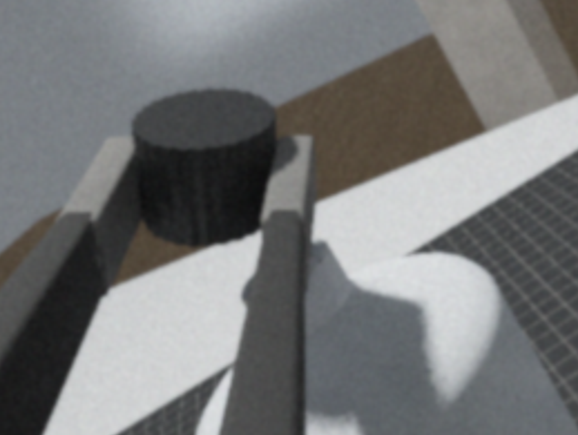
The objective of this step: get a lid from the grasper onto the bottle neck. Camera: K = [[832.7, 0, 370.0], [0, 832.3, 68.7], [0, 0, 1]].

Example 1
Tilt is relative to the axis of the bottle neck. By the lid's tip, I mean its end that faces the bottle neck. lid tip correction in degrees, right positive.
23.2

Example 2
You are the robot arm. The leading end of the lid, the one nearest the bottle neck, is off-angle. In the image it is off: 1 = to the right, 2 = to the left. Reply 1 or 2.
2

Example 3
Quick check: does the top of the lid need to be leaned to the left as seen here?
Yes.

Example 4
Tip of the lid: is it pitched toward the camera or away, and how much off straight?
Away, 19.3°

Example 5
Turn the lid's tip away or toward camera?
toward

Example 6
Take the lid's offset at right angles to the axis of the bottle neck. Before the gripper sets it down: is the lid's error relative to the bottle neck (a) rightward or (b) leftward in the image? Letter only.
b

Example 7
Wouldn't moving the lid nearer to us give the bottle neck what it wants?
Yes

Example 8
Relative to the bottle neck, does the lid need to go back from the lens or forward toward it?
Forward toward the lens, 2.6 mm.

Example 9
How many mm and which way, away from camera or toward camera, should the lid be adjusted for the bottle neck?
2.6 mm toward the camera.
